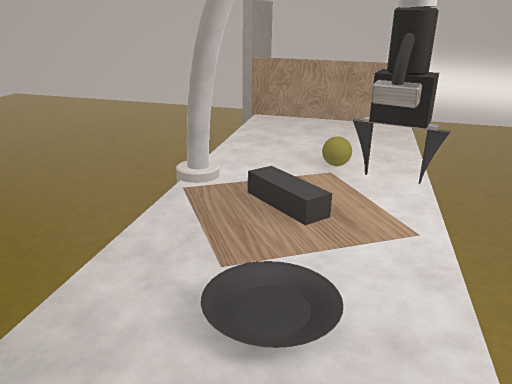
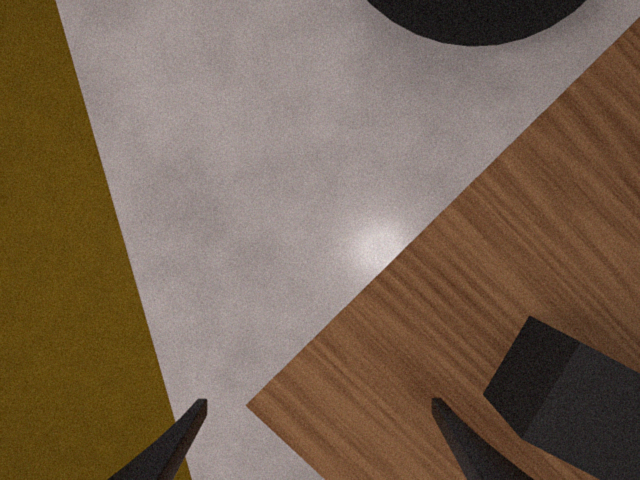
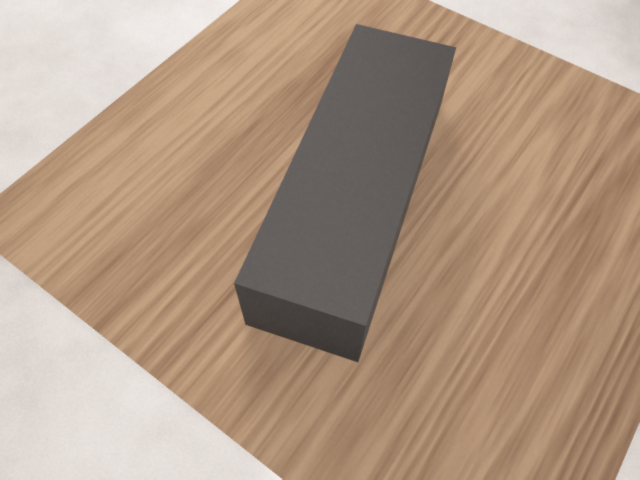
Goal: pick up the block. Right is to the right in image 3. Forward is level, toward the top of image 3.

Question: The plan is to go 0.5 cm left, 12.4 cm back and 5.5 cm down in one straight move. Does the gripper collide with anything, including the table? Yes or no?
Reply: No
